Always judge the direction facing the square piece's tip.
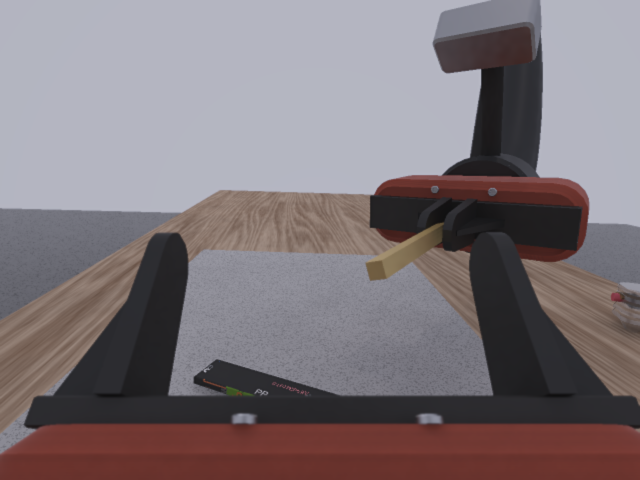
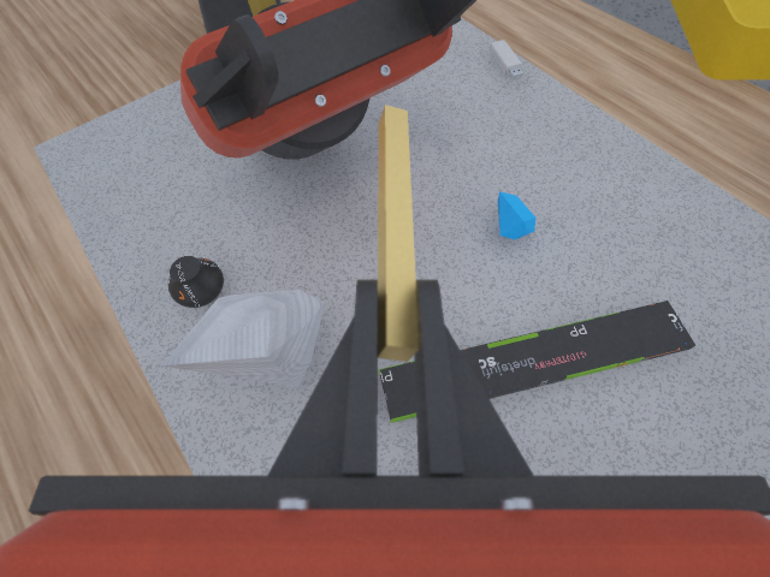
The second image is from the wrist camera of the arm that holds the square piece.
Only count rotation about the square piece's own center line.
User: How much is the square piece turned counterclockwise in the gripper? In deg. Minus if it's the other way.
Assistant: 17
